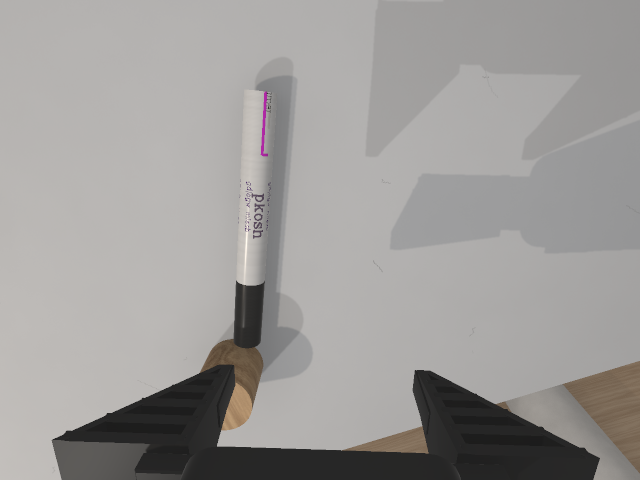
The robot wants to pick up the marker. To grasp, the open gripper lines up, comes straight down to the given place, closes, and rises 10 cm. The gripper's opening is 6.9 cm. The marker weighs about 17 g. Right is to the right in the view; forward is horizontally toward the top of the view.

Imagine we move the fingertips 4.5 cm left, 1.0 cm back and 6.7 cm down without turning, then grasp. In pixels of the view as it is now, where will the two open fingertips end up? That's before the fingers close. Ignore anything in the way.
(184, 311) and (306, 314)

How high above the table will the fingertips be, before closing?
1.5 cm

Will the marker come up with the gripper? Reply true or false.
false

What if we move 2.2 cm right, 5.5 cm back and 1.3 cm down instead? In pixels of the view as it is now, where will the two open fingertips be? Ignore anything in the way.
(296, 458) and (446, 463)

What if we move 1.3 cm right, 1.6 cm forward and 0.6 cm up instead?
(262, 349) and (455, 355)
